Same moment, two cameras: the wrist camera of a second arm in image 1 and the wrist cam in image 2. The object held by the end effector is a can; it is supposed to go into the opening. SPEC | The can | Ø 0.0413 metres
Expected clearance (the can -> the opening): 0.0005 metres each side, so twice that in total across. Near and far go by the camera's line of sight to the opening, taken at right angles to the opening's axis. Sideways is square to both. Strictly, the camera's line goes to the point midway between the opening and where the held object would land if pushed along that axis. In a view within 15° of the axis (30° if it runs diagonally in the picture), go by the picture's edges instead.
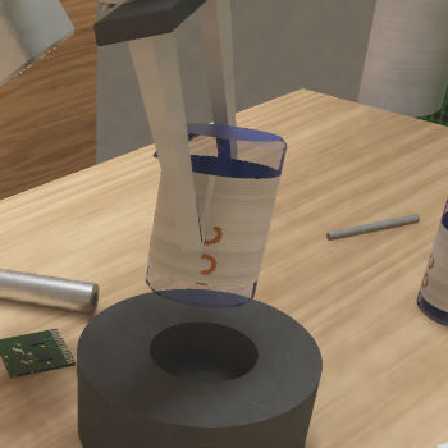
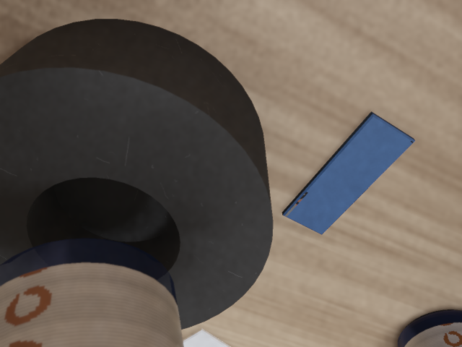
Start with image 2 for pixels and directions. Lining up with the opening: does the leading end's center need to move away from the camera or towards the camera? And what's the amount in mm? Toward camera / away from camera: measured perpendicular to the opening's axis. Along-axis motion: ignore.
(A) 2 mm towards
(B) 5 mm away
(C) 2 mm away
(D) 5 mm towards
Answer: B
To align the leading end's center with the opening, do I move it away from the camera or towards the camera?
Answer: Away
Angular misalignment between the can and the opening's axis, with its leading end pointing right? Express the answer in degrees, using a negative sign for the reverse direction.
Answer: -13
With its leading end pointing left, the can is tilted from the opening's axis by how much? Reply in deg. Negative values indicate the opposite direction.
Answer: +13
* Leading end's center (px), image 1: [198, 291]
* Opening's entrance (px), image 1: [203, 350]
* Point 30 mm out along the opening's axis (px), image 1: [211, 283]
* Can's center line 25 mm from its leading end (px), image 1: [210, 225]
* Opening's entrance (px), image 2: [104, 239]
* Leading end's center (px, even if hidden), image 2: [83, 299]
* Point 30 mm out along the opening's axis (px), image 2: [70, 332]
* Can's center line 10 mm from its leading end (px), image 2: [80, 337]
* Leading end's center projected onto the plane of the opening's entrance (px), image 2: [109, 226]
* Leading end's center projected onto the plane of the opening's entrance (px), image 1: [192, 345]
